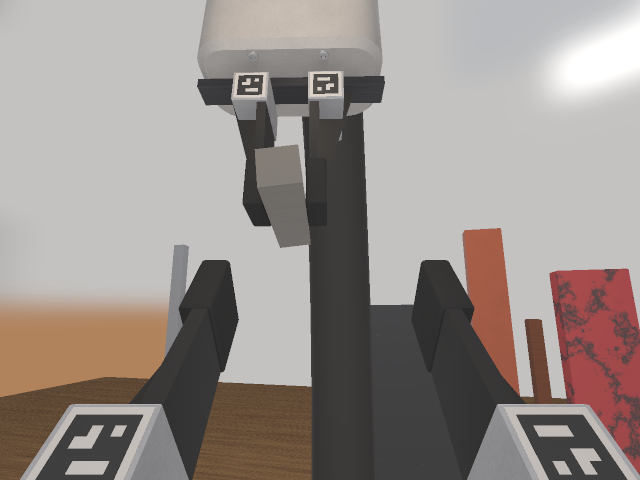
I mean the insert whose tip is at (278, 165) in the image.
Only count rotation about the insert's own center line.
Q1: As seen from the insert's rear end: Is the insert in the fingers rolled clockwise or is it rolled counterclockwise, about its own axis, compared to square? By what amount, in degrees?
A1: 6.9° clockwise
